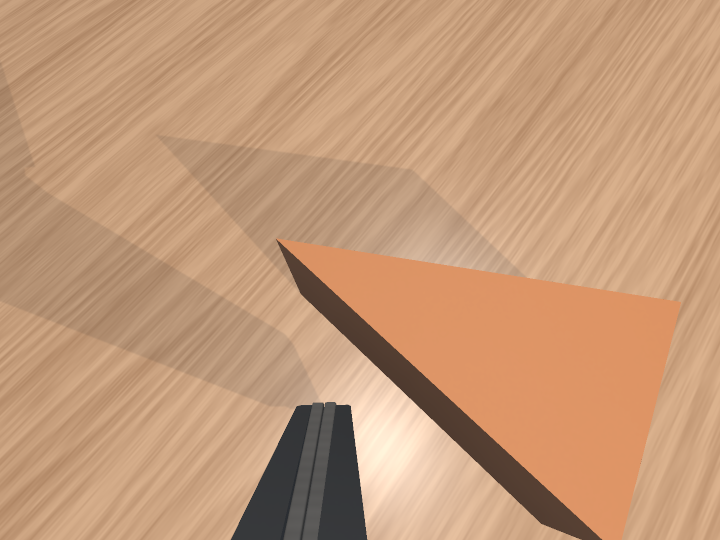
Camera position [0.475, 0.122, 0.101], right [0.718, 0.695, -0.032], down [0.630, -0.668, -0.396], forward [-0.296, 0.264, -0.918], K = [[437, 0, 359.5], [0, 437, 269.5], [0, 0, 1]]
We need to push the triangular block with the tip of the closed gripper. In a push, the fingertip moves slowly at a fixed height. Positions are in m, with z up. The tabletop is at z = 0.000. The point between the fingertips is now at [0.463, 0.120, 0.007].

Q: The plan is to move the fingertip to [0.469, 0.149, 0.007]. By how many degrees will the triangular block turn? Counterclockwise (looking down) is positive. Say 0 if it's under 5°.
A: -27

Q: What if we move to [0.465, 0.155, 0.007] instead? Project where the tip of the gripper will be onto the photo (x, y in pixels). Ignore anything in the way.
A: [446, 309]
